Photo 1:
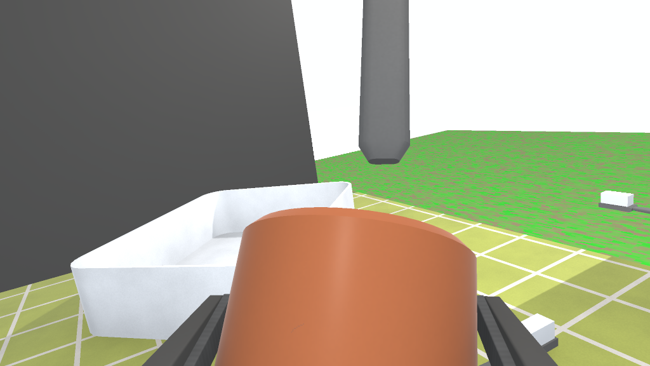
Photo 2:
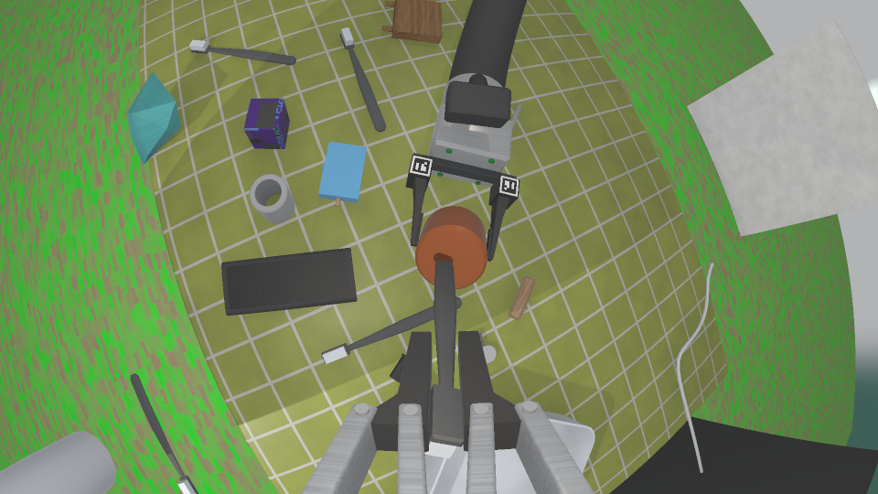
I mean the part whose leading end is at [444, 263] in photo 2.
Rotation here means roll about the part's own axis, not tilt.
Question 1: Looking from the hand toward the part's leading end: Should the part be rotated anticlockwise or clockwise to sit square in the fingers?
anticlockwise
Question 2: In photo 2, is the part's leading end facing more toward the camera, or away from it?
away
